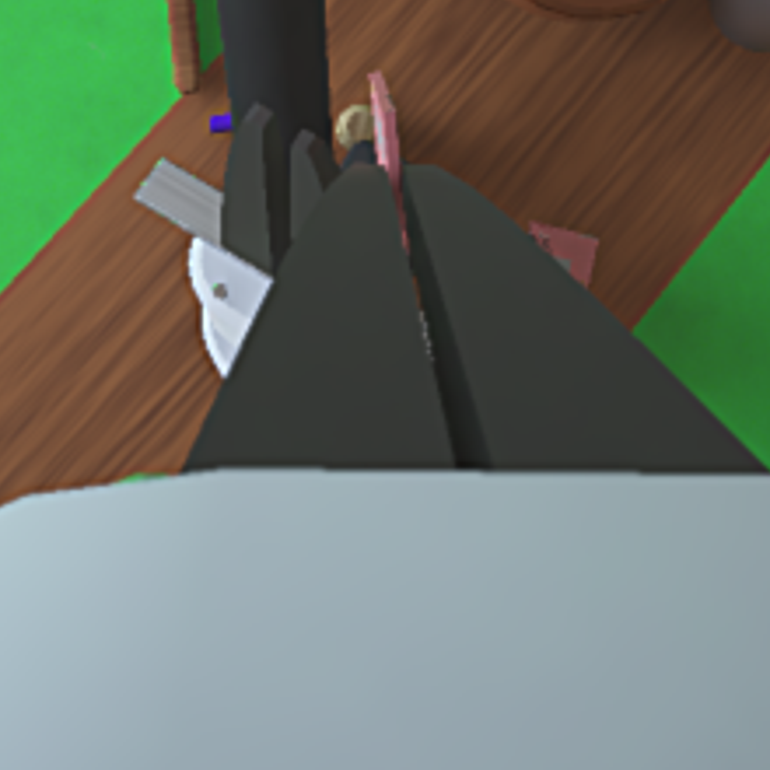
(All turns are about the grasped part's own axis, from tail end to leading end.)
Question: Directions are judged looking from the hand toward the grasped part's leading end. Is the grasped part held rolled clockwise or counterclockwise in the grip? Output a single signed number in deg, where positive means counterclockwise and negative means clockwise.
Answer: 5.8
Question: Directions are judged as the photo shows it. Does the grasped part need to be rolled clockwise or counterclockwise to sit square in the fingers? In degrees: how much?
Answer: clockwise, 5.8°
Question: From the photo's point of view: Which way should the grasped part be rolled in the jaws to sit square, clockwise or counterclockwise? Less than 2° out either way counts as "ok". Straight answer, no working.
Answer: clockwise
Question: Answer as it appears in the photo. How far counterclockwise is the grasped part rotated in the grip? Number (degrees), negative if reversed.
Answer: 5.8
